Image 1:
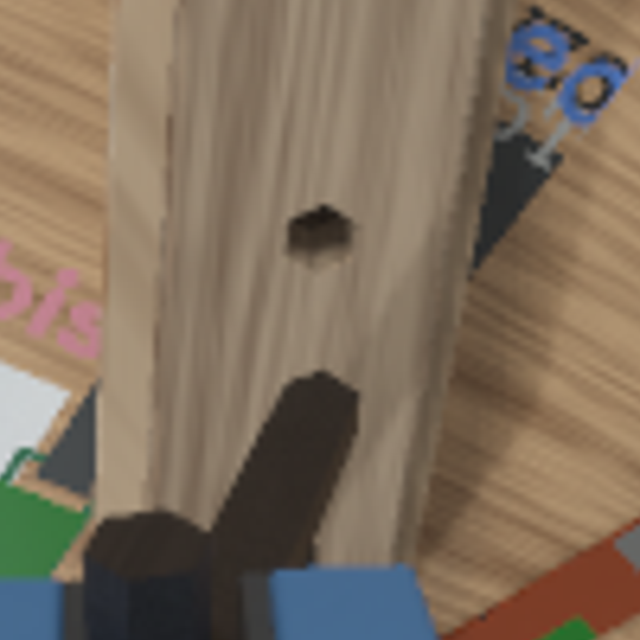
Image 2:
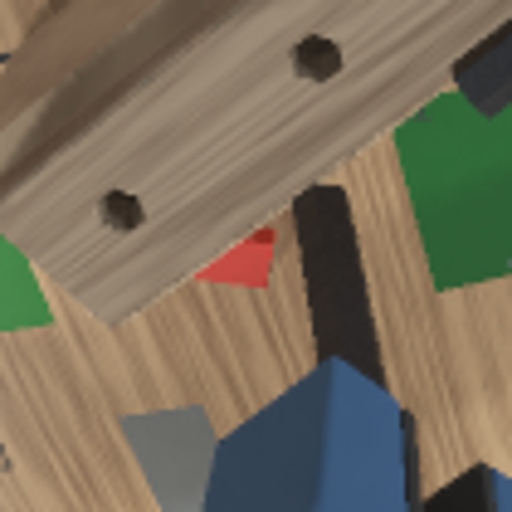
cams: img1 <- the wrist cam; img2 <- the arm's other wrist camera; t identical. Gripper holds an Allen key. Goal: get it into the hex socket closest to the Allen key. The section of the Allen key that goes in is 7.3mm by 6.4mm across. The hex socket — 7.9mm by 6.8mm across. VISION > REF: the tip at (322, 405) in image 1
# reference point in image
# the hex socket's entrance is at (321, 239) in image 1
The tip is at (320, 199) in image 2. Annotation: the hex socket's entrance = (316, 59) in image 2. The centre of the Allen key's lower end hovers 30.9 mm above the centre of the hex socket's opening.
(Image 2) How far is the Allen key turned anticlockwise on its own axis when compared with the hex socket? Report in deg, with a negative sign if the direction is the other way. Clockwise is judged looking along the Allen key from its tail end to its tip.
5

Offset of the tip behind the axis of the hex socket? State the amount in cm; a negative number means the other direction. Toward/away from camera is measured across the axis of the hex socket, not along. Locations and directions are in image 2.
0.4

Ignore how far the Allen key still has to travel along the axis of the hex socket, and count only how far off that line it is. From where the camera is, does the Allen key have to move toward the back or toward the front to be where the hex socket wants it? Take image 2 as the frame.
front

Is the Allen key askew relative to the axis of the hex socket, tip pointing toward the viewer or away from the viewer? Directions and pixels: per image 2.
Toward

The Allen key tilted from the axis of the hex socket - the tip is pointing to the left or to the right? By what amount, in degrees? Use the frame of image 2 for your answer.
8° left

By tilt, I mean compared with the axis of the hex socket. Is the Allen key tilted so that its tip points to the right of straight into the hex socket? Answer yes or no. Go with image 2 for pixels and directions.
no
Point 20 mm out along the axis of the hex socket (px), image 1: (344, 352)
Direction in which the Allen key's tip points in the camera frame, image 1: [0.30, -0.58, 0.76]
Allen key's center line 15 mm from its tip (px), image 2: (339, 300)
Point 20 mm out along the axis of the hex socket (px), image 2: (315, 128)
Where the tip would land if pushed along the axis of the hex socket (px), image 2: (321, 83)
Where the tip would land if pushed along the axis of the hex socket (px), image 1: (290, 221)

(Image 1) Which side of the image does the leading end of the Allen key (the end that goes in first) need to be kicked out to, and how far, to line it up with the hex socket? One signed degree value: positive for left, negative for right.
16°

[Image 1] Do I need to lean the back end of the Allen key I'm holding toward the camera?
No.

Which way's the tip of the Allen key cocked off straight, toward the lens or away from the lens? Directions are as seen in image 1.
Away
